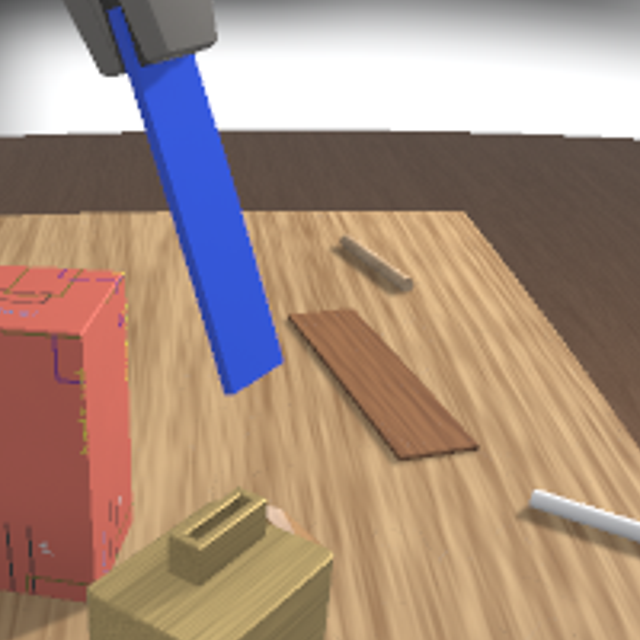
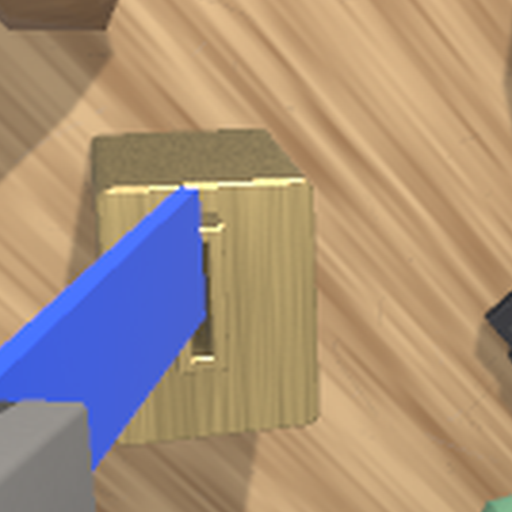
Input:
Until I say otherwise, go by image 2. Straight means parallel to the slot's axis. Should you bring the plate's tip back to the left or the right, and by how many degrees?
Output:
The left, 19°
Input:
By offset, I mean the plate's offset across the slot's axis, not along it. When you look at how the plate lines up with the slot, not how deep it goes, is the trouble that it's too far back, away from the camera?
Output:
No
